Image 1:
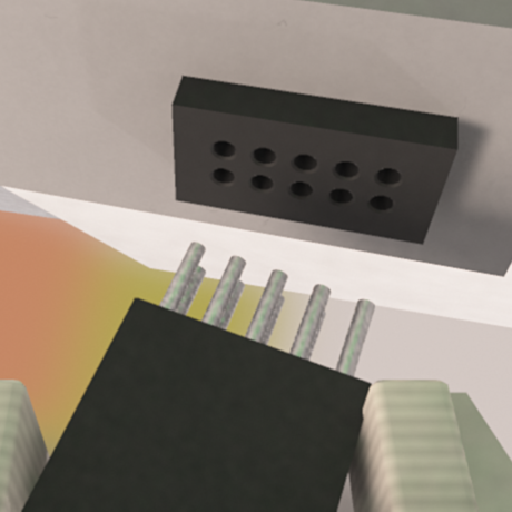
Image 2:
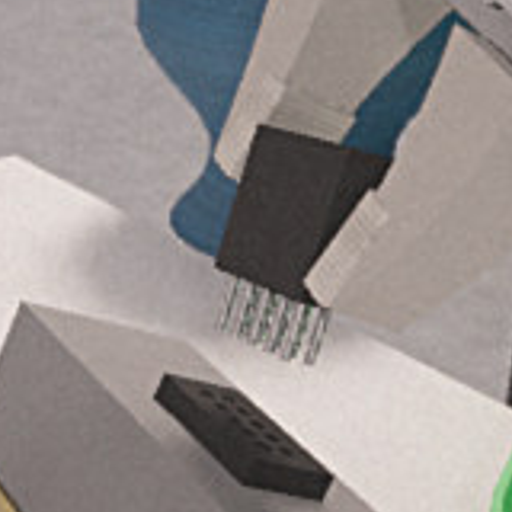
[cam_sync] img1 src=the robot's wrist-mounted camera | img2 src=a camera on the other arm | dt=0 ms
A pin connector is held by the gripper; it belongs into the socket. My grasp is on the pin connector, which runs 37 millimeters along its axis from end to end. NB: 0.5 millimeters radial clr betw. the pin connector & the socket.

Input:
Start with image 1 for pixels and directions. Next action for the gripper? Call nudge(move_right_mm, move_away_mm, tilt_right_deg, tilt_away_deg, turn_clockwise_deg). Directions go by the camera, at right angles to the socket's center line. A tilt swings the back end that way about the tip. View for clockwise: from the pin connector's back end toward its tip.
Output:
nudge(0.5, -3.8, 10, -3, 0)

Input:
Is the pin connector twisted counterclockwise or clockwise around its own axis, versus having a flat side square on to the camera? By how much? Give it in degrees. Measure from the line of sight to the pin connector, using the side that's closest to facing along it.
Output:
counterclockwise, 8°

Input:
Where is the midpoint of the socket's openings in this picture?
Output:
(302,177)

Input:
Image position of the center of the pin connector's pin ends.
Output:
(278,286)

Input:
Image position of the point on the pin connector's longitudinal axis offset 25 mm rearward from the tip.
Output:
(196,490)

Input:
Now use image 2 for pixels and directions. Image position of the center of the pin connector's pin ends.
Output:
(262,346)

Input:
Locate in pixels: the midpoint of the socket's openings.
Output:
(247,422)

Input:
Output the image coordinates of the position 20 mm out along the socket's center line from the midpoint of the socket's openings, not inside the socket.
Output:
(295,322)

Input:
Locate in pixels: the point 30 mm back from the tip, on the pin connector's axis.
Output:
(315,178)

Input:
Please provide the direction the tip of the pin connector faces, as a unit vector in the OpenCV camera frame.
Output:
[-0.27, 0.94, 0.22]

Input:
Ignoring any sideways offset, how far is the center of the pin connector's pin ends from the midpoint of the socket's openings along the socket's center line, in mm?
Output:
14.0 mm

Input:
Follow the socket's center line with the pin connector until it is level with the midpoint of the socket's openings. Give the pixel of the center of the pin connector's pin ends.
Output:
(229,417)

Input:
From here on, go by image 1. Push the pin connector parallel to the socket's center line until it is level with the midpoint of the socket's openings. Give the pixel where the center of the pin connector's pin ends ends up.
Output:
(295,196)

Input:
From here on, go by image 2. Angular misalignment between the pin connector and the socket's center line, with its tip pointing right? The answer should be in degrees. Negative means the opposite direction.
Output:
8

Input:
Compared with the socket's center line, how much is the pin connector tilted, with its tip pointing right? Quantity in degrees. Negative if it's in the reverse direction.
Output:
8

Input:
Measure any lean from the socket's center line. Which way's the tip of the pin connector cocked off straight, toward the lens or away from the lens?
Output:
Toward

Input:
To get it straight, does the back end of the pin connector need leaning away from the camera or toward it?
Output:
Toward the camera
